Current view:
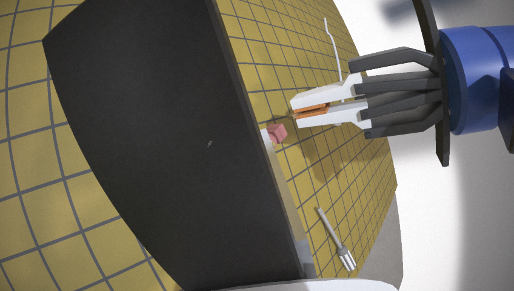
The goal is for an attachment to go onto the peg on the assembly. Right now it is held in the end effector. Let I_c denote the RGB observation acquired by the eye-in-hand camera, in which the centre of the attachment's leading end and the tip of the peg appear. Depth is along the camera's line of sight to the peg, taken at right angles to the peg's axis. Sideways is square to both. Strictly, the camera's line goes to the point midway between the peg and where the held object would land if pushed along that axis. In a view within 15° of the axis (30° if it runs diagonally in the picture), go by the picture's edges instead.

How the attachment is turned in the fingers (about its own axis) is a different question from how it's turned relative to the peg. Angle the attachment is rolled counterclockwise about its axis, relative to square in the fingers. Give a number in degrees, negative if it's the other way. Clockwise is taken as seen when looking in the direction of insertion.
4
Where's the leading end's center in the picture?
(278, 129)
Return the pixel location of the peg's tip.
(290, 117)
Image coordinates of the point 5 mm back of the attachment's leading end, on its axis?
(274, 133)
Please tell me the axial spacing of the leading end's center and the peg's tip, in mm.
13.6 mm
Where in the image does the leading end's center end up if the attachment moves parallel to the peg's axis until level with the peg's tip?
(290, 121)
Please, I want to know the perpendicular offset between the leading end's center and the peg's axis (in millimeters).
3.0 mm
